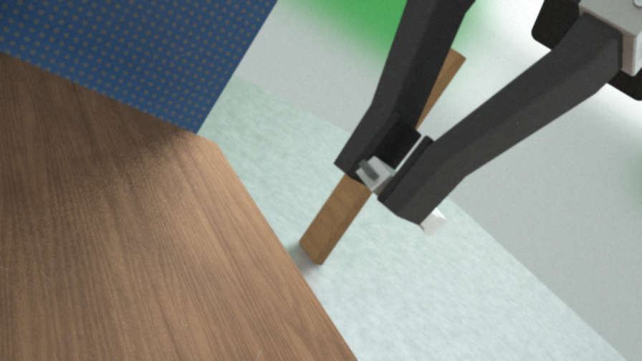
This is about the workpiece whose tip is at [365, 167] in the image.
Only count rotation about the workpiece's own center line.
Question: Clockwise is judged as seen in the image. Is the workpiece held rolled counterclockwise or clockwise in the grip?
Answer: clockwise
